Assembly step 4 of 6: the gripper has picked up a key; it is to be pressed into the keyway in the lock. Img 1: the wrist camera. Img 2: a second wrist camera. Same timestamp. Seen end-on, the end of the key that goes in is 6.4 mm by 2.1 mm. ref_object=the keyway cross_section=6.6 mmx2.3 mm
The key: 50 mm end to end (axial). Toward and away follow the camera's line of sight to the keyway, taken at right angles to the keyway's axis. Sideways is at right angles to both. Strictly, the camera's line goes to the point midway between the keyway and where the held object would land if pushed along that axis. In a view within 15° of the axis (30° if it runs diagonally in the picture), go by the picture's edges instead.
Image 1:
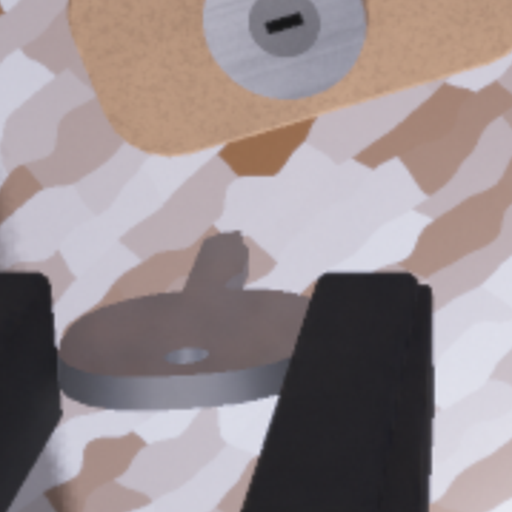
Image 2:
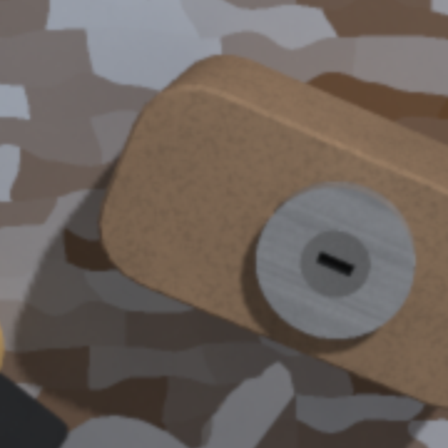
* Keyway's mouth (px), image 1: (284, 23)
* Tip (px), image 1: (233, 239)
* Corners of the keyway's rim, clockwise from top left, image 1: (263, 22), (300, 11), (304, 23), (268, 34)
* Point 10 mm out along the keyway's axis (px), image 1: (273, 41)
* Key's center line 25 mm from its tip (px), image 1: (211, 302)
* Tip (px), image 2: (278, 371)
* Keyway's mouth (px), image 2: (335, 264)
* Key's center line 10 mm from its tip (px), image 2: (249, 407)
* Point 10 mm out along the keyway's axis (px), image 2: (329, 282)
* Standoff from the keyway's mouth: 70 mm
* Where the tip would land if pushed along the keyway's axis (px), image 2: (333, 216)
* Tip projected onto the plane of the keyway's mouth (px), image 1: (320, 58)
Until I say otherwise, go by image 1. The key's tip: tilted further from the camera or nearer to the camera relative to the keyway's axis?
Further
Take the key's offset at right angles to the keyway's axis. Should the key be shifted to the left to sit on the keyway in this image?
Yes
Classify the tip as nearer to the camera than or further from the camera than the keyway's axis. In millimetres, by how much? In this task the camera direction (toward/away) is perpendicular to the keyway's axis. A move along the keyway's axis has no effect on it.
3 mm further
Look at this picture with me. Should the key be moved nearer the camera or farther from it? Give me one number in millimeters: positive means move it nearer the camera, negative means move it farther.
+3 mm
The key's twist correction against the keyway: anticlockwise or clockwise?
The twist correction is anticlockwise.
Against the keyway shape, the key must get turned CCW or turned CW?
CCW
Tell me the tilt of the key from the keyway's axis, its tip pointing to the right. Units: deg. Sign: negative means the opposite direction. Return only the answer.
-1
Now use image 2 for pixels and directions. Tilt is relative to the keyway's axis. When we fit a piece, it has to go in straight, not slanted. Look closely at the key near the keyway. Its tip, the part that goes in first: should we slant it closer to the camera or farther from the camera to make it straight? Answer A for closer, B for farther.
B
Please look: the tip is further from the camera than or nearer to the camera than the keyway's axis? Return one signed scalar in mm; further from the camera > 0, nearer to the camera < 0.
-8
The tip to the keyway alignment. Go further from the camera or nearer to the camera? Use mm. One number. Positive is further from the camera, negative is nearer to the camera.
+8
